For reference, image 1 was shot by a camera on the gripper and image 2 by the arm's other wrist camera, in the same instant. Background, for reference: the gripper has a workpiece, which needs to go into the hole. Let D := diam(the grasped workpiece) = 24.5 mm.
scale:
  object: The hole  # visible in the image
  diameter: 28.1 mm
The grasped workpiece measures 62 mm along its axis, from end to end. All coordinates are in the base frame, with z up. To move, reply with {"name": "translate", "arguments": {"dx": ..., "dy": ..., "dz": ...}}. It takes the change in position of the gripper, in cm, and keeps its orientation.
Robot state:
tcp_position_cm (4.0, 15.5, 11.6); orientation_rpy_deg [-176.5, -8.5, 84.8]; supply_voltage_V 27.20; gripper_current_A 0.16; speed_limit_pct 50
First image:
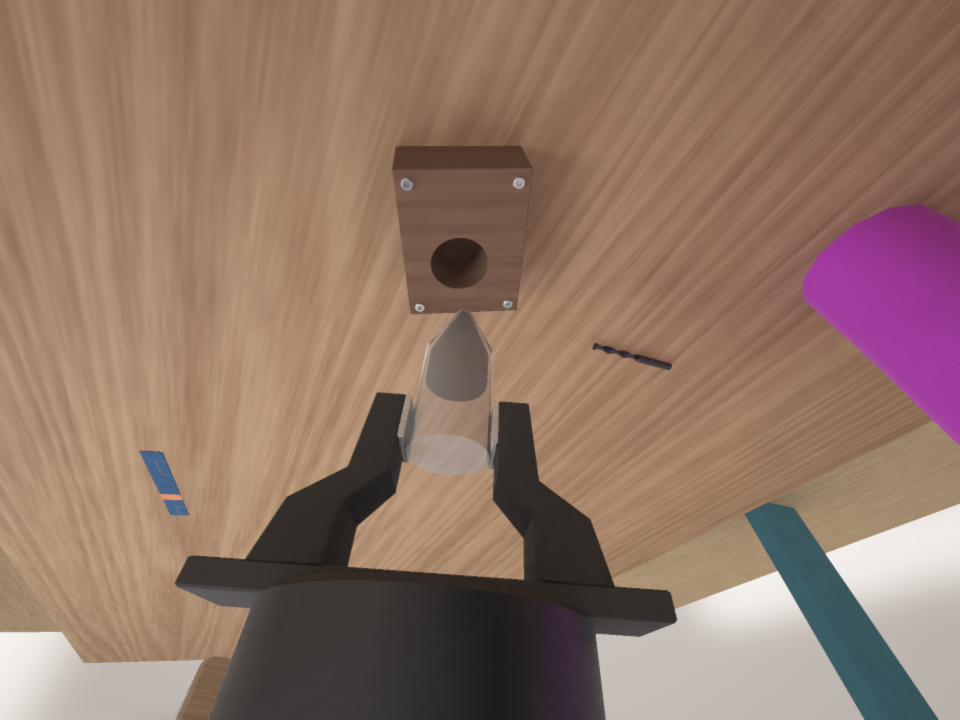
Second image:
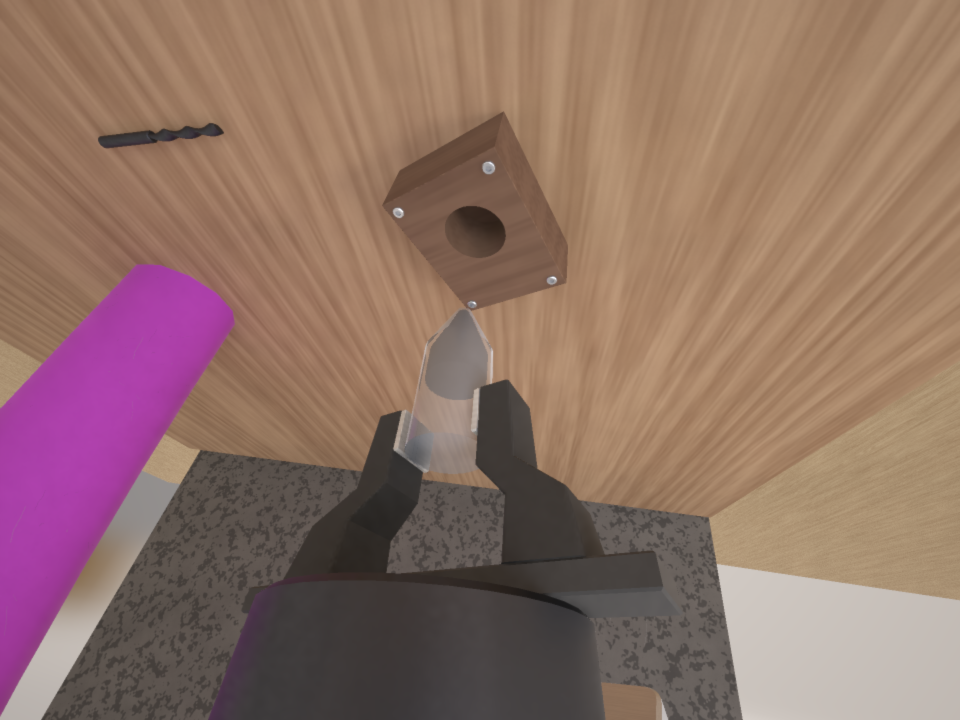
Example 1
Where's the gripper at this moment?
(4.0, 15.5, 11.6)
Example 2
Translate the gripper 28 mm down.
{"name": "translate", "arguments": {"dx": 0.0, "dy": 0.0, "dz": -2.8}}
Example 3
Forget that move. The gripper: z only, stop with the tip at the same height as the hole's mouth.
{"name": "translate", "arguments": {"dx": 0.0, "dy": 0.0, "dz": -4.5}}
